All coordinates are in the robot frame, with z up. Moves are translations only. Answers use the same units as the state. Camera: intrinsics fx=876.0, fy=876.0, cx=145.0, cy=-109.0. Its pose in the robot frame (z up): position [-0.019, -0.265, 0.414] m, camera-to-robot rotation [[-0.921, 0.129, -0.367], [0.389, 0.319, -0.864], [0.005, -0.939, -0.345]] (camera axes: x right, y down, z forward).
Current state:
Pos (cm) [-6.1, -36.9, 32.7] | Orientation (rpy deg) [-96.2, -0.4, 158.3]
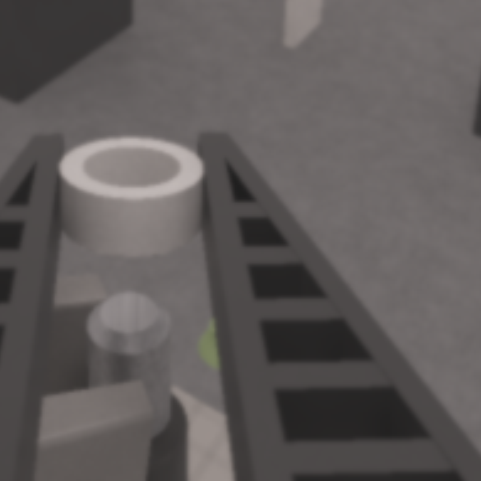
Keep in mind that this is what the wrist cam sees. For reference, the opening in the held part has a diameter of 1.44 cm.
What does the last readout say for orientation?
[-96.2, -0.4, 158.3]

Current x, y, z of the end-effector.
[-6.1, -36.9, 32.7]

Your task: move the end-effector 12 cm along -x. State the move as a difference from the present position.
[-12.0, 0.0, 0.0]
